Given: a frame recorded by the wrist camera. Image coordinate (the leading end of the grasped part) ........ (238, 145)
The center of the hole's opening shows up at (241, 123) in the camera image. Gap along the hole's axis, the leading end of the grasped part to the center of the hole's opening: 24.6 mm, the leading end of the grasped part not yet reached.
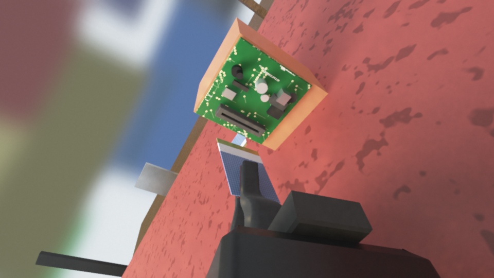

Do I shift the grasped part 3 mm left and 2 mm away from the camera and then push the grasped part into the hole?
No. That move goes the wrong way. Tilt the grasped part's back end 11.1 degrees left and 3.2 degrees toward the camera, pivoting on its leading end. Move the grasped part 3 mm right and 2 mm away from the camera. Then push it straight in.
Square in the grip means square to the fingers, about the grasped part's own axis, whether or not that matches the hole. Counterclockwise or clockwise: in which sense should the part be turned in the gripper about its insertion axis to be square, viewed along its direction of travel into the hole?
Counterclockwise
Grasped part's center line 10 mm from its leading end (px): (242, 157)
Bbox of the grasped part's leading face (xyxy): [217, 137, 257, 152]
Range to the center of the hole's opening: 14.6 cm
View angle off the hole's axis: 34.3 degrees
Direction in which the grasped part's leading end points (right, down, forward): [-0.27, -0.63, 0.73]
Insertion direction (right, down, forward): [-0.07, -0.62, 0.78]
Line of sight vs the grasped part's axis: 44.0 degrees
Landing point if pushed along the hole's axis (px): (236, 121)
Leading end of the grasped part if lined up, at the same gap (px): (243, 147)
